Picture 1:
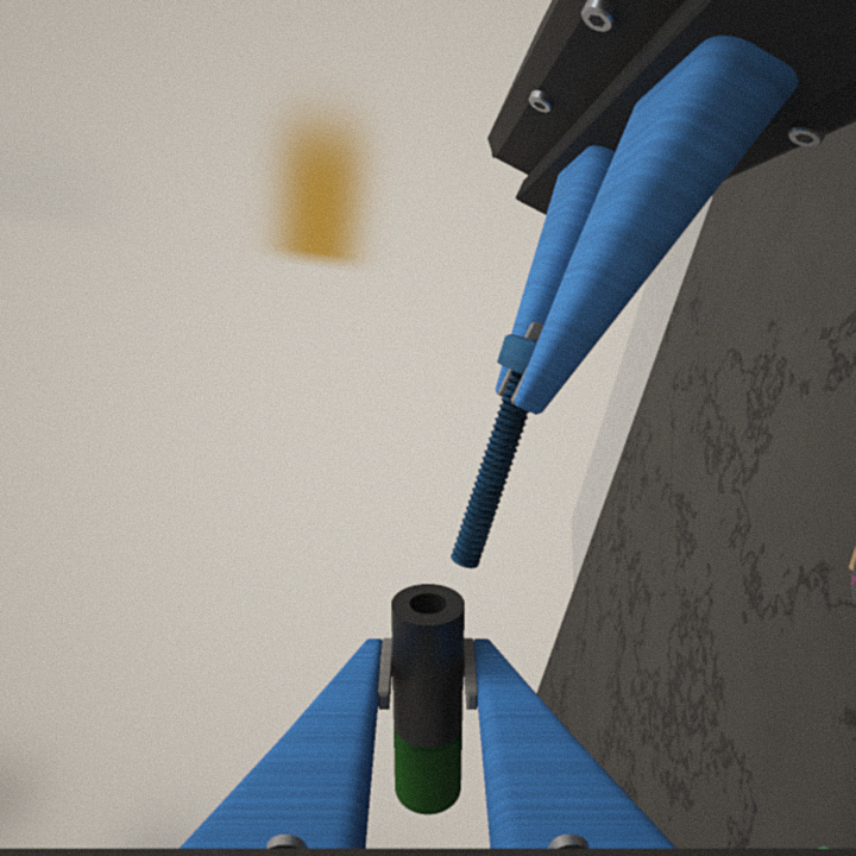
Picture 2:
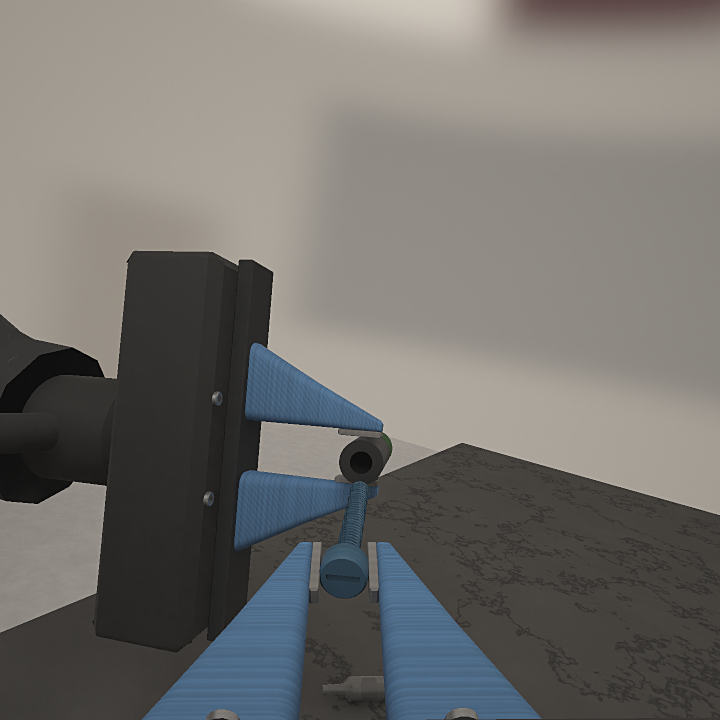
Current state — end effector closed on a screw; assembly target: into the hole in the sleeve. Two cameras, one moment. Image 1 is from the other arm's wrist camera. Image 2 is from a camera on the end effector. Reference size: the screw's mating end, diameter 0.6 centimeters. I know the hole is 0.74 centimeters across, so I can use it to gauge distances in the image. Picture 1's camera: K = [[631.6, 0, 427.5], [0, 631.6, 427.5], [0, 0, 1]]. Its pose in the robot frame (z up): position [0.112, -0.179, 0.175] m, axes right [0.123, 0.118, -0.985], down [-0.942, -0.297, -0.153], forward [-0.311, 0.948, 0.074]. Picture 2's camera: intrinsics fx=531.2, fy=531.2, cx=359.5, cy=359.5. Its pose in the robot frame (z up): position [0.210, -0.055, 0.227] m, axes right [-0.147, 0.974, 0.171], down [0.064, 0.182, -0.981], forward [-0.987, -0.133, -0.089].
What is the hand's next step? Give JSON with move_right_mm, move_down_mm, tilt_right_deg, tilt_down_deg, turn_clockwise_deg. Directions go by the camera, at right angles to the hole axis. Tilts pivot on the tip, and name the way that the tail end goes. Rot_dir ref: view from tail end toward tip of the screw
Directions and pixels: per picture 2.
{"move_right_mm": -0.6, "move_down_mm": -7.1, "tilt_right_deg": -2, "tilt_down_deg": -16, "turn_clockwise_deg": 0}

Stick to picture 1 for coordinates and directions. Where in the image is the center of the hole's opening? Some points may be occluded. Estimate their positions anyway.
[427, 603]

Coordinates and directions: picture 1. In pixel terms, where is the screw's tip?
[464, 561]

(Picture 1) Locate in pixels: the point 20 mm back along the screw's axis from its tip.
[495, 467]

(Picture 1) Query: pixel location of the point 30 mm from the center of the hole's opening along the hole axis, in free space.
[427, 460]

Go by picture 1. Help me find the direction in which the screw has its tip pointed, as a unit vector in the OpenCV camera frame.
[-0.28, 0.93, 0.24]

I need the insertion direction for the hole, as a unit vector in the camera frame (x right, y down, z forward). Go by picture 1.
[0.00, 0.95, 0.30]

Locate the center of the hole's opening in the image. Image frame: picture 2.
[361, 462]

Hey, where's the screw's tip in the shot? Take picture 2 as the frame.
[359, 489]

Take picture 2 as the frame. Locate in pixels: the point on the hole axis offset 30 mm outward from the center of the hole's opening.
[347, 477]

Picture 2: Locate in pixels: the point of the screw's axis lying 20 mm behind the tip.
[353, 523]

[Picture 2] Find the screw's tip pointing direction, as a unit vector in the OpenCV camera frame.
[0.09, -0.22, 0.97]

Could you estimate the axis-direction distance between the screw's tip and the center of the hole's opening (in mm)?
8.6

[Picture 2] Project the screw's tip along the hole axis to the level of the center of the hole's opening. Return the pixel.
[363, 484]

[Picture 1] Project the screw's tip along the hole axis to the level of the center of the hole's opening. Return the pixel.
[463, 600]
